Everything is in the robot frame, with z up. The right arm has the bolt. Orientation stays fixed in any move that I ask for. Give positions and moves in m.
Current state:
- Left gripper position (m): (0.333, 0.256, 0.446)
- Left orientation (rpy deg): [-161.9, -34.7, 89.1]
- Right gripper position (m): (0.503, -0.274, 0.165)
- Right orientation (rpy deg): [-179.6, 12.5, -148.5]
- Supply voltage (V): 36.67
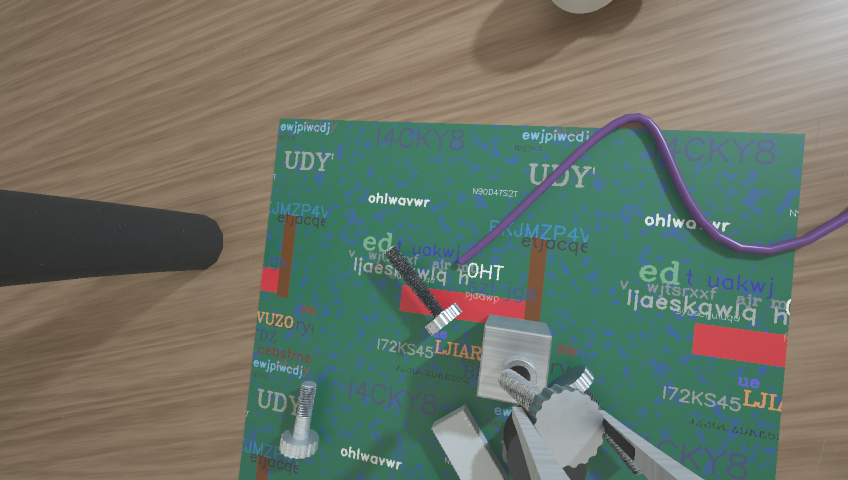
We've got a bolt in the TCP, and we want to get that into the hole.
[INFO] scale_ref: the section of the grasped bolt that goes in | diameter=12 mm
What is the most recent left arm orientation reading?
[-161.9, -34.7, 89.1]

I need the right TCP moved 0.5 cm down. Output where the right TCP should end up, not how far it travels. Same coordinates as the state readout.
(0.503, -0.274, 0.160)
